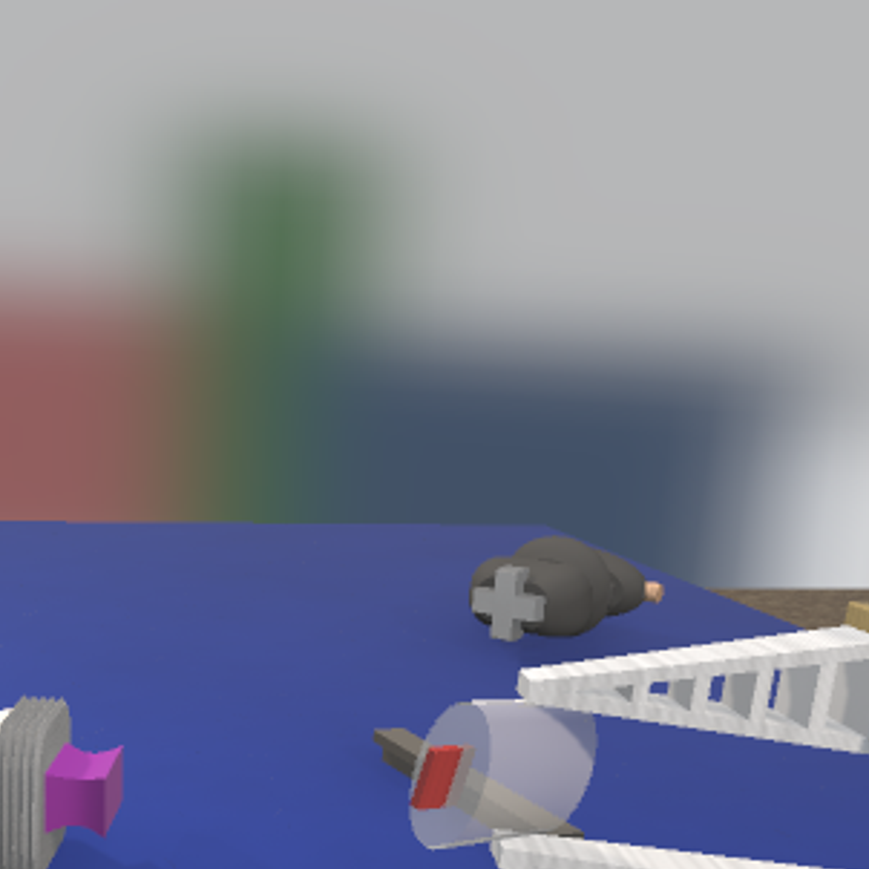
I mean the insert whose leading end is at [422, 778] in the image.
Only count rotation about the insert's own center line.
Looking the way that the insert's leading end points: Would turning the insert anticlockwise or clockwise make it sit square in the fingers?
Clockwise
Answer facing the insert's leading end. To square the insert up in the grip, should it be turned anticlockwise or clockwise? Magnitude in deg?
Anticlockwise, 10 deg
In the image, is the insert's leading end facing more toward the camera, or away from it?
Toward
